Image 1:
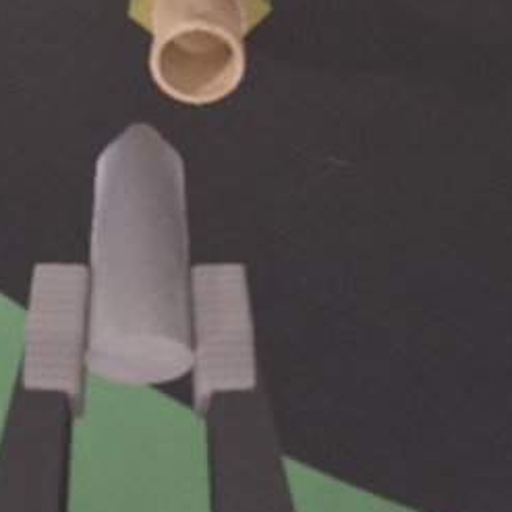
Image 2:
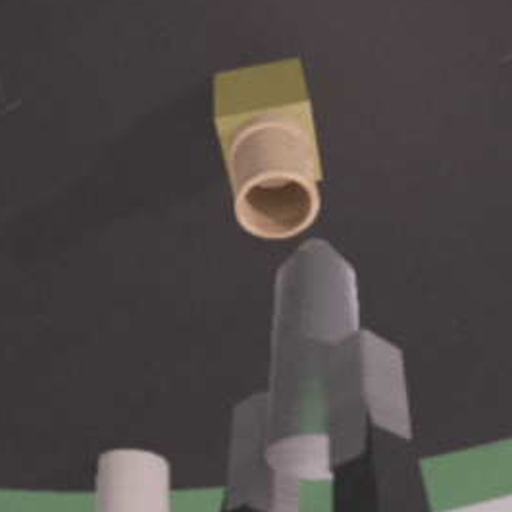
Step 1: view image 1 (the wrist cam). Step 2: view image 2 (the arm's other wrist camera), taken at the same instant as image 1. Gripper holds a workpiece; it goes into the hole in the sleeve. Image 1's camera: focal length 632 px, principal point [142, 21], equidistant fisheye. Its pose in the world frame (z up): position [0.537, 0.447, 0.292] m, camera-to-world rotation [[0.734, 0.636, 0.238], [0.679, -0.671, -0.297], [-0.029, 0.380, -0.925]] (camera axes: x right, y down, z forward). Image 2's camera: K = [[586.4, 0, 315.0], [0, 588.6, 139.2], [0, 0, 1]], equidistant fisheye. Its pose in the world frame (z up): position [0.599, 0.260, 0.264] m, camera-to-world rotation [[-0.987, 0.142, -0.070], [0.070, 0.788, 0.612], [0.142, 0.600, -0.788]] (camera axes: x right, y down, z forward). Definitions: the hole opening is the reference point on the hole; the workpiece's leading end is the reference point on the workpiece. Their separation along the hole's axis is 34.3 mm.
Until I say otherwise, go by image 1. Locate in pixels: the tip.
[140, 134]

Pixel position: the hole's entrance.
[197, 64]

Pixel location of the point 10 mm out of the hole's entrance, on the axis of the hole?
[196, 82]

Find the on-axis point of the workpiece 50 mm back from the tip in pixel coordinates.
[139, 302]

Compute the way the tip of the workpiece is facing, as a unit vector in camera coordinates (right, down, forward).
[0.00, -0.53, 0.85]

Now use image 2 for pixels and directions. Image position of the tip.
[315, 249]

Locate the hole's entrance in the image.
[276, 206]

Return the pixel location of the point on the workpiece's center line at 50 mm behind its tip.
[315, 404]

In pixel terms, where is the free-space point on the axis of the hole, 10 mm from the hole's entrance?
[279, 225]

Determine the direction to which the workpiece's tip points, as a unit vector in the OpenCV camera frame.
[0.00, -0.53, 0.85]

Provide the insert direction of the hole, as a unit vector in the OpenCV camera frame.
[-0.13, -0.51, 0.85]

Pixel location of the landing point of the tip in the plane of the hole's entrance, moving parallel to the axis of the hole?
[302, 178]

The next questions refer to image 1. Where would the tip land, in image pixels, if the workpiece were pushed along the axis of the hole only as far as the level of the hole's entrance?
[152, 64]

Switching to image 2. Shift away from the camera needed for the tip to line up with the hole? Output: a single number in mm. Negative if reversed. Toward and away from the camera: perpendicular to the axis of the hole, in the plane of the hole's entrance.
+10

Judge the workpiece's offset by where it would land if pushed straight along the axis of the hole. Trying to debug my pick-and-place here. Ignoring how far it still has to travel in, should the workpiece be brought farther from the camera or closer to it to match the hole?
Farther

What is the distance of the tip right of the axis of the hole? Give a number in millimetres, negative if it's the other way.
+9

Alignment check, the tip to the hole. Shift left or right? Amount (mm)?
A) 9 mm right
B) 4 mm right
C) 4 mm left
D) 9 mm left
D

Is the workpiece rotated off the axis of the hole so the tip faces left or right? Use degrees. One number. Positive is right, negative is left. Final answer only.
+7

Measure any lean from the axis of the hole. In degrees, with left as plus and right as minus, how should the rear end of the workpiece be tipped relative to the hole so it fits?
-7°
